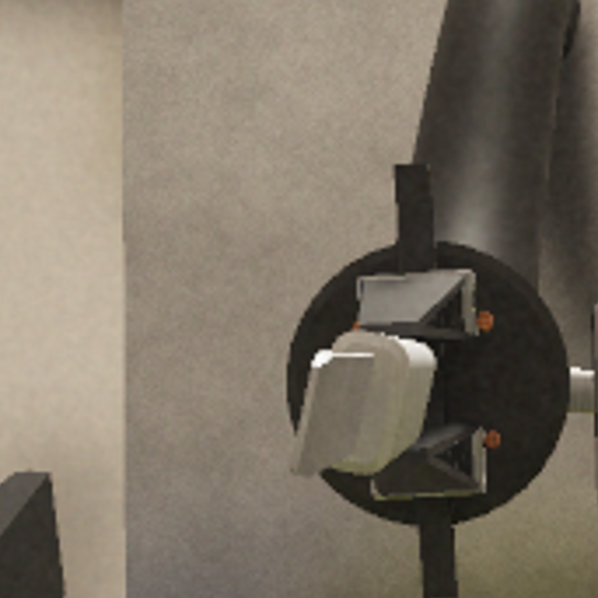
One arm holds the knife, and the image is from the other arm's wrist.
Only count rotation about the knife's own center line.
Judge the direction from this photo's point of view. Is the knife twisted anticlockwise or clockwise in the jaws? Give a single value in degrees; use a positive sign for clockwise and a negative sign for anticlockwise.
16
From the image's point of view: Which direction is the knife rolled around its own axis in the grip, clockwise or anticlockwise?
Clockwise
